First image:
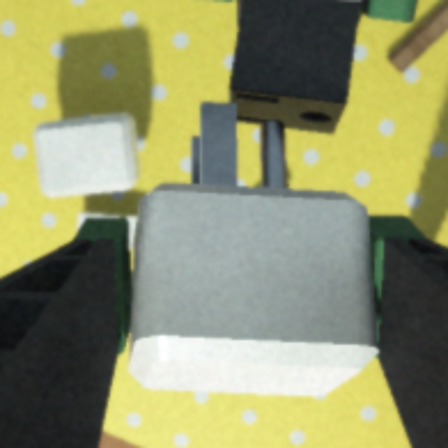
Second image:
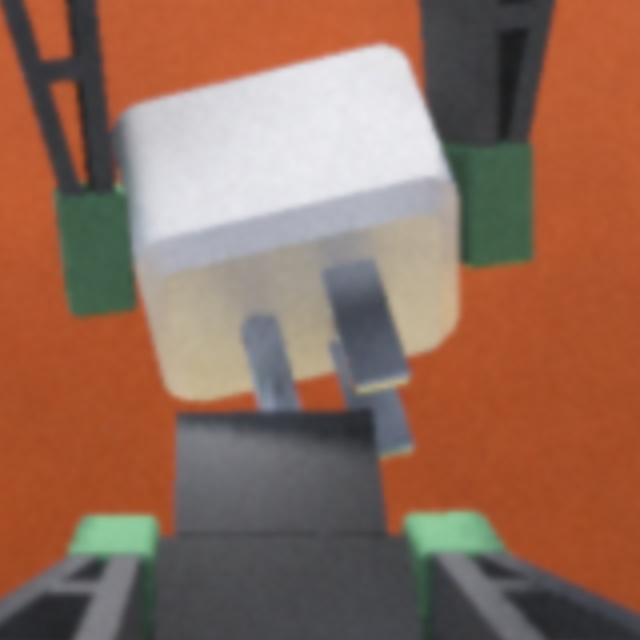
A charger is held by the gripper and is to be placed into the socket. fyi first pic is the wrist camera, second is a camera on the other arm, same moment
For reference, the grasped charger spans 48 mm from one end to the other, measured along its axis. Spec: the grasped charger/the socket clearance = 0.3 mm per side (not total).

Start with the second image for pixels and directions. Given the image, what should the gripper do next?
Swing the charger's tail end 8° right and 12° farther from the camera, pivoting on its tip. Twist it 8° counterclockwise, as seen from its tail end. Move the charger 7.9 mm left and 2.0 mm farther from the camera. Then slide it straight in.
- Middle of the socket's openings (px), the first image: (283, 113)
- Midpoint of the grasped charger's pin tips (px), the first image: (240, 122)
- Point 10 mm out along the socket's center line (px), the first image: (276, 164)
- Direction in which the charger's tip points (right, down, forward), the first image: [0.03, -0.93, 0.37]
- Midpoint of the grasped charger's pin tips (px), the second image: (340, 431)
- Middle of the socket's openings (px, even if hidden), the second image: (272, 472)
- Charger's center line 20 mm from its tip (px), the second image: (305, 303)
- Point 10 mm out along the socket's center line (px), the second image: (269, 416)
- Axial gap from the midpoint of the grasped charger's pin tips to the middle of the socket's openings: 3.7 mm
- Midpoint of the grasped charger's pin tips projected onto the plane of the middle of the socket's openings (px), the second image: (342, 453)
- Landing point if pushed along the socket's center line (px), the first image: (243, 103)
